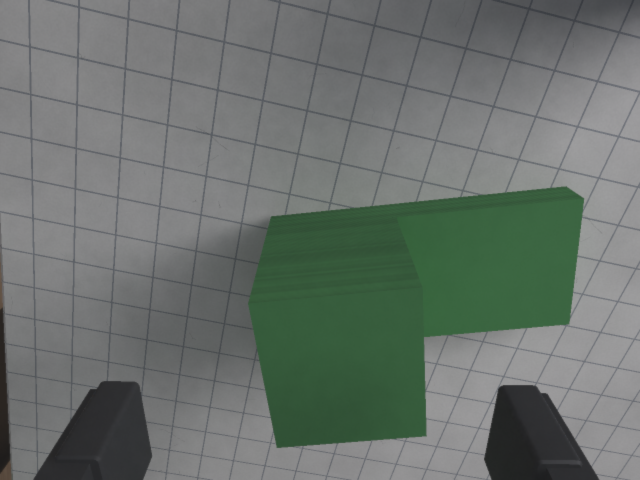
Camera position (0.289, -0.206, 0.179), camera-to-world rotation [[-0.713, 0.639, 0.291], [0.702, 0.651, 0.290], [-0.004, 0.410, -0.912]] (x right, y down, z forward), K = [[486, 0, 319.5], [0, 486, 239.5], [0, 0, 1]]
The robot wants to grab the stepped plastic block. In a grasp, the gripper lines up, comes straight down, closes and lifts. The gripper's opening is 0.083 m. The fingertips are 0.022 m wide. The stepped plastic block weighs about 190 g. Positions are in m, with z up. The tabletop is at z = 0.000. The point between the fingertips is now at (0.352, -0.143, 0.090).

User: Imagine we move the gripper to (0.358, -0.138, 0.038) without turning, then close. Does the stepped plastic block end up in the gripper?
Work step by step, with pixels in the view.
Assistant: Open fingertips: (196, 328) and (436, 331)
Their height above the table: 0.038 m
Way in: clear.
The fingers overlap it by 0.027 m from their tips.
Width at the pads: 0.048 m
Once gripped, the pads press on it head-on.
Weight: about 190 g
Center of mass: (376, 301), 0.015 m horizontally from the middle of where it's gripped
The pads can hold that.
Answer: Yes

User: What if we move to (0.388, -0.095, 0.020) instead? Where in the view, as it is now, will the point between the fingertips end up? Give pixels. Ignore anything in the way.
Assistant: (339, 404)

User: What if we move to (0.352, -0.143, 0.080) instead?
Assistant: (318, 394)

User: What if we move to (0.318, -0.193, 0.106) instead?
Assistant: (252, 222)

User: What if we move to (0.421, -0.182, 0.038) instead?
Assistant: (105, 358)
